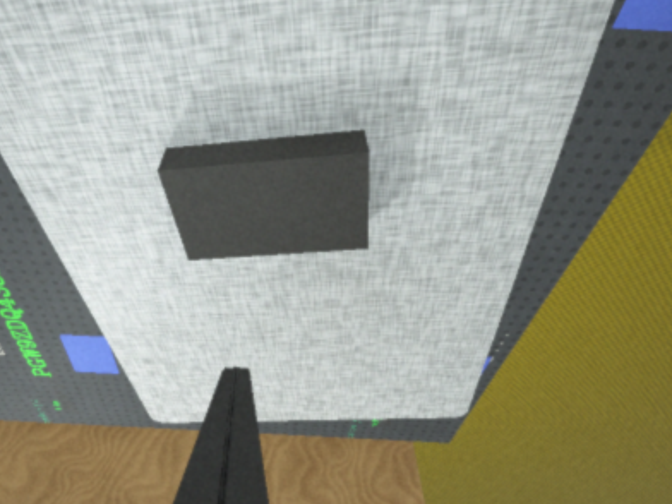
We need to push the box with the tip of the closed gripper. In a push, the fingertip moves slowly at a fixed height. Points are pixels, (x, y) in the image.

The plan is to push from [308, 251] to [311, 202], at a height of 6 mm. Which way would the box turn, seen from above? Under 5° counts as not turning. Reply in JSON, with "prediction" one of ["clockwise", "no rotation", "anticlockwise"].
{"prediction": "anticlockwise"}
